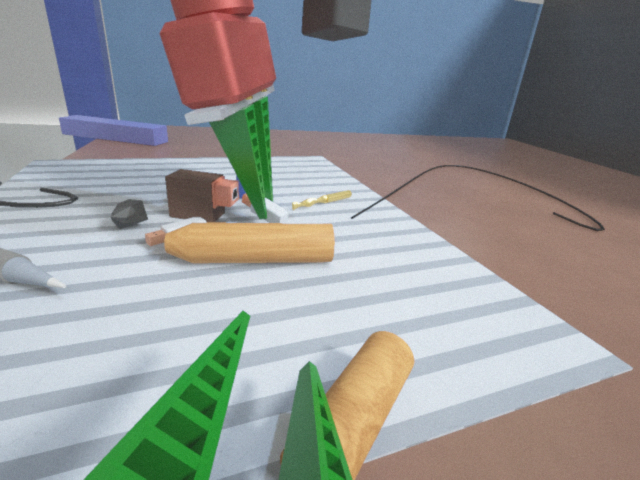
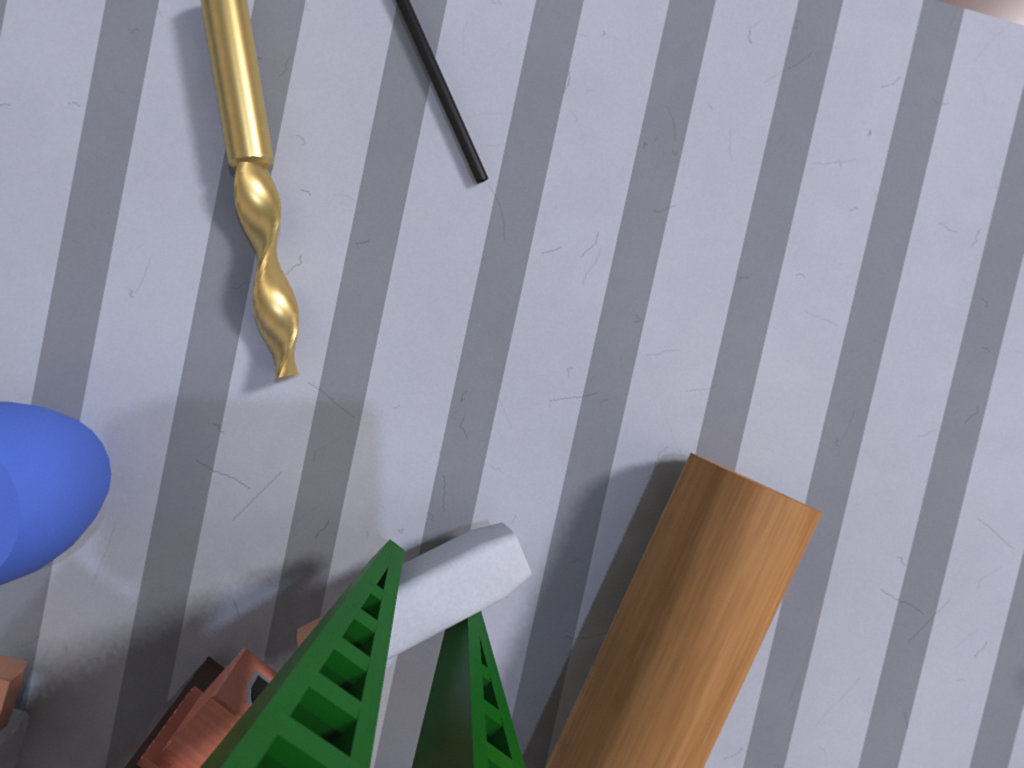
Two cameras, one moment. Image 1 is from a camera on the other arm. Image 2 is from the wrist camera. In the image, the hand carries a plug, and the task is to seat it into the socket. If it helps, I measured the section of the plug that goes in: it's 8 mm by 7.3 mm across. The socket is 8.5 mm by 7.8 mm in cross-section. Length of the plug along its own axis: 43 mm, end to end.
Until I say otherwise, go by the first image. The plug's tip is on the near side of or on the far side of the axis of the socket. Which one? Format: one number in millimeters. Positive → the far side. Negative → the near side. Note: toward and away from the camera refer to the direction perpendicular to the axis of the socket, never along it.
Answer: 1.1
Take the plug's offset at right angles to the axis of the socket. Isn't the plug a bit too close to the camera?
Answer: No
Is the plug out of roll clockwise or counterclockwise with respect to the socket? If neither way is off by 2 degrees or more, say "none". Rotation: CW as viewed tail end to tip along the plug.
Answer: counterclockwise
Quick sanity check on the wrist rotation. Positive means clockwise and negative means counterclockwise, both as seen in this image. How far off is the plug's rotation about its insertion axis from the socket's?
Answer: -5°
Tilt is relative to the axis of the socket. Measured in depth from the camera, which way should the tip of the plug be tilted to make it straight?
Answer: Toward the camera
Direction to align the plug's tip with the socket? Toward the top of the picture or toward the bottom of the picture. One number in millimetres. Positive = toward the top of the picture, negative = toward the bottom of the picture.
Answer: 1.8
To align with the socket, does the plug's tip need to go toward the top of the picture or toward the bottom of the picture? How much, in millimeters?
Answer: up, 1.8 mm
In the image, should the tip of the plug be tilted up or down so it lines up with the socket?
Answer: down
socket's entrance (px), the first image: (234, 193)
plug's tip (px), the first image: (245, 197)
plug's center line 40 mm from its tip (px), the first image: (280, 218)
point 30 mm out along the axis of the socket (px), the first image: (269, 198)
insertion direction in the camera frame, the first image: [-0.98, -0.13, 0.11]
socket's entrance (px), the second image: (270, 700)
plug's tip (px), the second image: (304, 656)
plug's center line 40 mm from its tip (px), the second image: (501, 555)
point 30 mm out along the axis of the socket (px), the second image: (383, 574)
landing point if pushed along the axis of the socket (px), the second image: (271, 693)
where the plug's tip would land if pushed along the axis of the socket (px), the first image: (235, 195)
